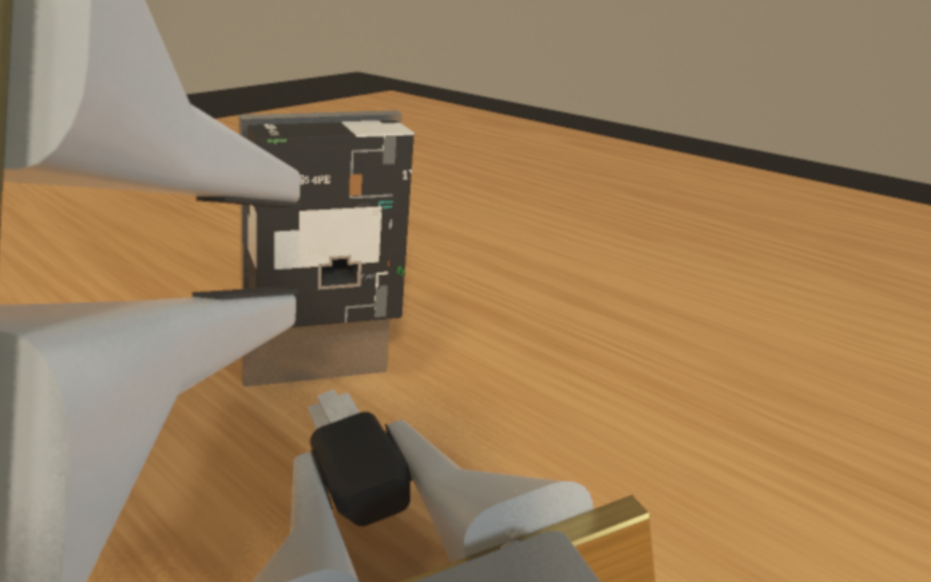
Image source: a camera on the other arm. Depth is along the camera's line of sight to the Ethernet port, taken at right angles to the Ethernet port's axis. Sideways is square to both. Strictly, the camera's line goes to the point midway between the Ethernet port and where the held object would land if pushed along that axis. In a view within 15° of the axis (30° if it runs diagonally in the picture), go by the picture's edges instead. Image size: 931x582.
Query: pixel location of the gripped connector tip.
(330, 409)

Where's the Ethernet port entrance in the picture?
(339, 275)

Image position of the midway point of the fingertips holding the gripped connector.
(350, 444)

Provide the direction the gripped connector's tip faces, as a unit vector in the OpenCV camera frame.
[-0.22, -0.20, 0.95]

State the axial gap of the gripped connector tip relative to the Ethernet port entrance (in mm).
40.1

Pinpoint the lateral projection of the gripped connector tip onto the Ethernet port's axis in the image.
(377, 337)

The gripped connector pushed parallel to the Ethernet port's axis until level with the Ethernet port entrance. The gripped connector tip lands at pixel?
(300, 337)

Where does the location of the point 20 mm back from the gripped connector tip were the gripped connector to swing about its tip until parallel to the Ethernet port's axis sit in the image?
(350, 456)

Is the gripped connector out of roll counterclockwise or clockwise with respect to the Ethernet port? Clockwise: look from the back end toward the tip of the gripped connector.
Counterclockwise

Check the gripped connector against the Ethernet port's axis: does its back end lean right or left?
Right

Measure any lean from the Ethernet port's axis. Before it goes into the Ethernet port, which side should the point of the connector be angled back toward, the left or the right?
It should be angled back toward the right.

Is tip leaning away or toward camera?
away

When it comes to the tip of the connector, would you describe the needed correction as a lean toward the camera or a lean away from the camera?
Toward

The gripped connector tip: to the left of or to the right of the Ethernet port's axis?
Left

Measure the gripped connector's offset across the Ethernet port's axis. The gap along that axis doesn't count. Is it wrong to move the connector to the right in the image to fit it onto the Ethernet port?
No

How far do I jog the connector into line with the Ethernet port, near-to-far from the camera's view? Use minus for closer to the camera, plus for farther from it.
-13.6 mm

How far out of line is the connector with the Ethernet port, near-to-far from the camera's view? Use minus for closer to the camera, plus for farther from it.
+13.6 mm

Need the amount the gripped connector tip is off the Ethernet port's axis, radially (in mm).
24.4
